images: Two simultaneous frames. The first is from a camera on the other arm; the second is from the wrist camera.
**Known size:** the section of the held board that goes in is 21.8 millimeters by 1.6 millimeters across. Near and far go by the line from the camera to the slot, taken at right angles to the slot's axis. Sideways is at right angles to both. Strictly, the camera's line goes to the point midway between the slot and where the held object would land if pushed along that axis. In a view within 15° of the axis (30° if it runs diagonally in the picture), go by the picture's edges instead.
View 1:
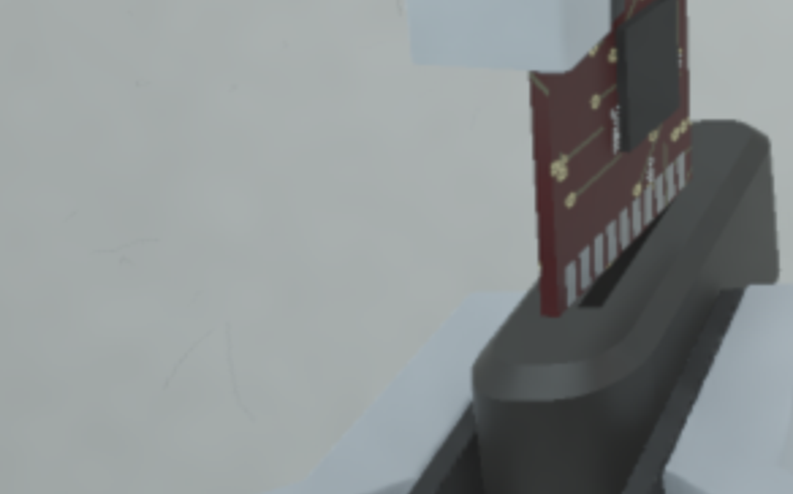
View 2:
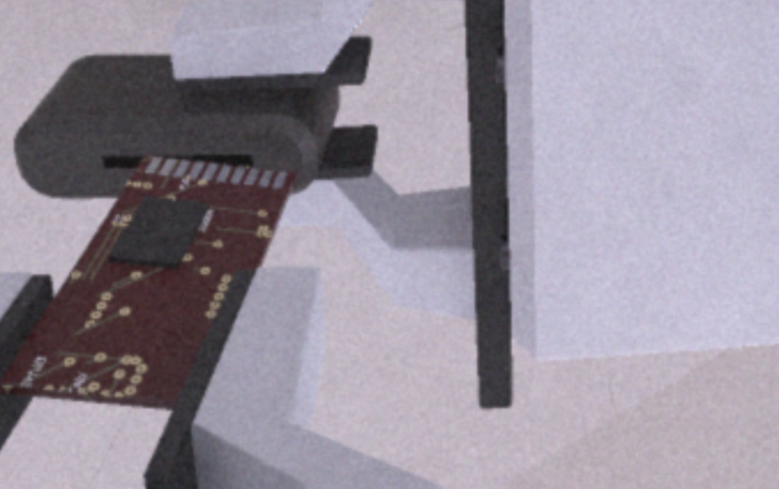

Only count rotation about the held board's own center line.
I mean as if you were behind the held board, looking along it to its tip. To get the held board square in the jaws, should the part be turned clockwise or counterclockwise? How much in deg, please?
counterclockwise, 9°
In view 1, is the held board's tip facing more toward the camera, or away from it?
away
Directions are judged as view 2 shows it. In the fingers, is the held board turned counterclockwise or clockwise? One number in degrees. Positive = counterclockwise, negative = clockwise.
-9
